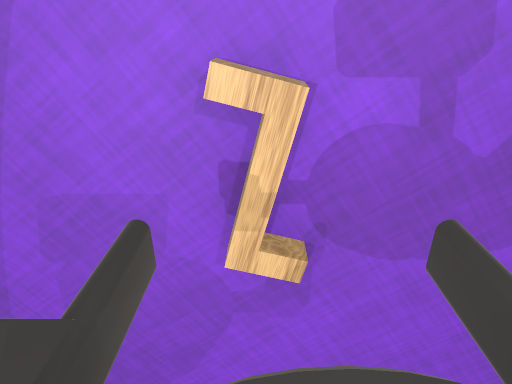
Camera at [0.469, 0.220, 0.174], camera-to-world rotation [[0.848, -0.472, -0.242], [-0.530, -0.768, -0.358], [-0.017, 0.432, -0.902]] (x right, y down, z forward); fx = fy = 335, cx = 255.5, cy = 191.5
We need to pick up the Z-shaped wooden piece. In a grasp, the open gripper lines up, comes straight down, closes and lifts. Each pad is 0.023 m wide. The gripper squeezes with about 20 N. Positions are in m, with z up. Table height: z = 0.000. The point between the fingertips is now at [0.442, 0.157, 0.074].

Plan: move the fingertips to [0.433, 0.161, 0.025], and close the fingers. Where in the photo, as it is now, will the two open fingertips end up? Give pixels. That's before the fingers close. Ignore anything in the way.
[165, 188] and [362, 188]

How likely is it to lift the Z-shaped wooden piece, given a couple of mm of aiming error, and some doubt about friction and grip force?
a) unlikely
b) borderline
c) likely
a
